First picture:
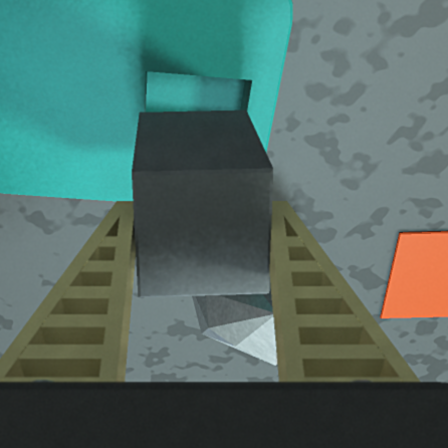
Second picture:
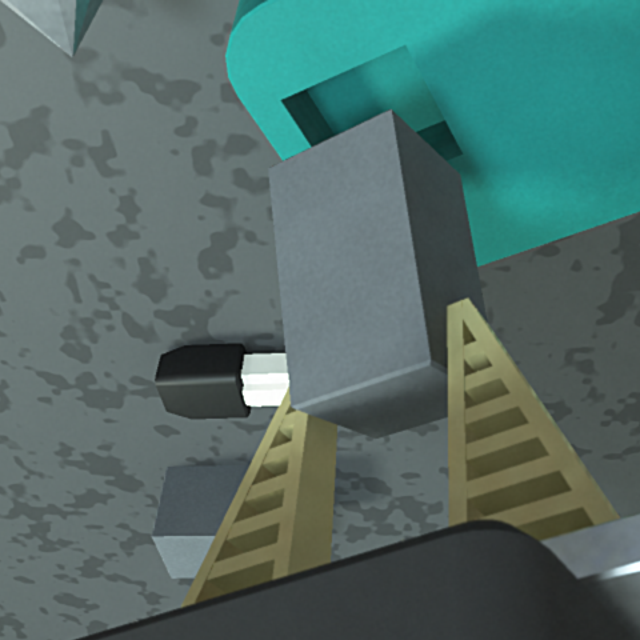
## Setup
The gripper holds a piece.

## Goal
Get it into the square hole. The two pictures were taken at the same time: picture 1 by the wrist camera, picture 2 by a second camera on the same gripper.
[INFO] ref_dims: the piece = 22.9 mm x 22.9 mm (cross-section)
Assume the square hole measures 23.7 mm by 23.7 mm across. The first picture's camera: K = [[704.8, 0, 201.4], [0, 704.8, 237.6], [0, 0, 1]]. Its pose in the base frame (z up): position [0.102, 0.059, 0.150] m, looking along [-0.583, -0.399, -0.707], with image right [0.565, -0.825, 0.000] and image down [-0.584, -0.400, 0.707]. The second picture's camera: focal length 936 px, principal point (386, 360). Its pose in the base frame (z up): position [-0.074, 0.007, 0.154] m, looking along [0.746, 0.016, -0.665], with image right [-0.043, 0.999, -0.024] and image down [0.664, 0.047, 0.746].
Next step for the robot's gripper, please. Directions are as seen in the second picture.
Swing the piece's tail end 9.8° to the left and 19.3° toward the viewer, pivoting on its tip. Twist it 5.3° clockwise, as seen from its tail end. Shift the piece 0.8 mm to the right and 1.3 mm away from the viewer. Then push it straight in.
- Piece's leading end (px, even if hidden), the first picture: (193, 161)
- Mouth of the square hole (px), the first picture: (194, 119)
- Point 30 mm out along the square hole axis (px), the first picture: (193, 206)
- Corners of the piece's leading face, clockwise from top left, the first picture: (141, 114), (243, 111), (242, 206), (146, 209)
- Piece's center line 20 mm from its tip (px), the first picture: (197, 192)
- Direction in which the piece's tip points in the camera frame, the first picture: [-0.05, -0.40, 0.91]
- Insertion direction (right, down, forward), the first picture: [0.00, -0.71, 0.71]
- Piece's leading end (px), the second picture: (366, 168)
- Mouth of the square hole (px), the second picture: (373, 127)
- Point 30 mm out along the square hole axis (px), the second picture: (367, 241)
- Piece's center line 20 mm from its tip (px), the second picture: (381, 277)
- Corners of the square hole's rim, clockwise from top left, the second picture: (280, 100), (405, 44), (463, 154), (346, 199)
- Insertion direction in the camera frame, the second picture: [0.02, -0.75, 0.67]
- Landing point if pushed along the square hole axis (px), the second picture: (369, 121)
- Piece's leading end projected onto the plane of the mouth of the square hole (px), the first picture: (194, 125)
